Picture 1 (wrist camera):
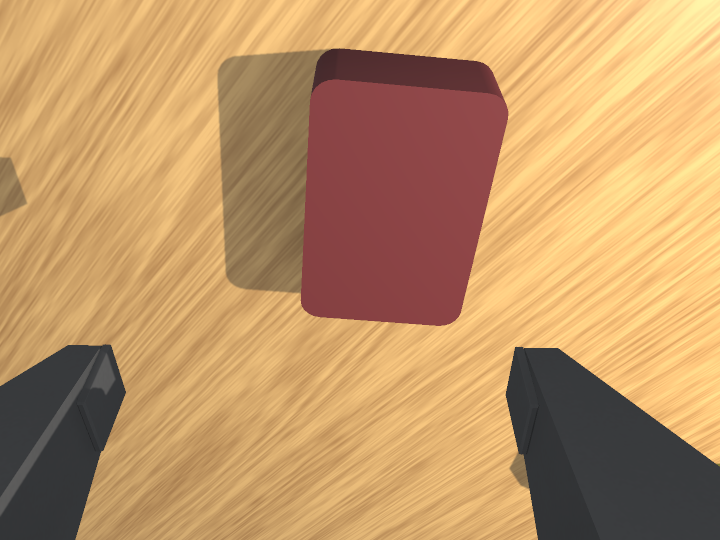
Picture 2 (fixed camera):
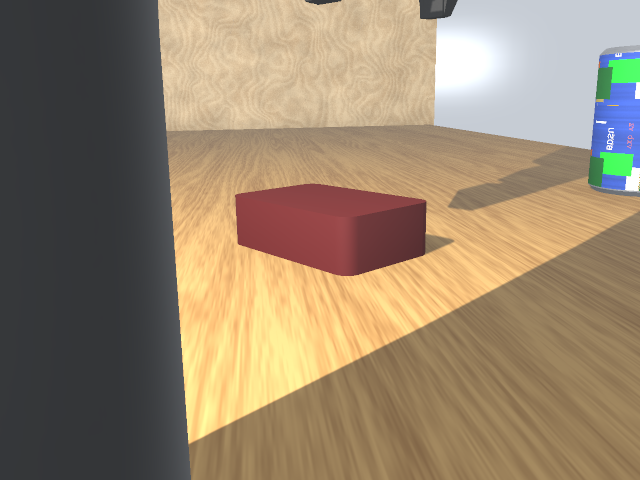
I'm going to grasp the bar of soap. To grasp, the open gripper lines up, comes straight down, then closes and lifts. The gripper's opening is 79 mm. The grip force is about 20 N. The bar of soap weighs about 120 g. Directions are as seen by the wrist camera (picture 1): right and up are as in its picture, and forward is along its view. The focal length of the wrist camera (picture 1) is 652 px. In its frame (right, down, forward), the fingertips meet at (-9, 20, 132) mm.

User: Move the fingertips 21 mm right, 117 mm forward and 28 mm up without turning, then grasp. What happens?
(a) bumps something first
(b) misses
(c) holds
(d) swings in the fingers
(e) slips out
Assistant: c

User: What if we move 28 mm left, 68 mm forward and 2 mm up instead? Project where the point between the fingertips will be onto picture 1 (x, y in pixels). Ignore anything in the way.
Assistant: (237, 327)

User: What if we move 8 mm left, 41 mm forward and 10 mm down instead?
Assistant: (295, 384)

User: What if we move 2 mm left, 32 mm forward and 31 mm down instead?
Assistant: (316, 473)
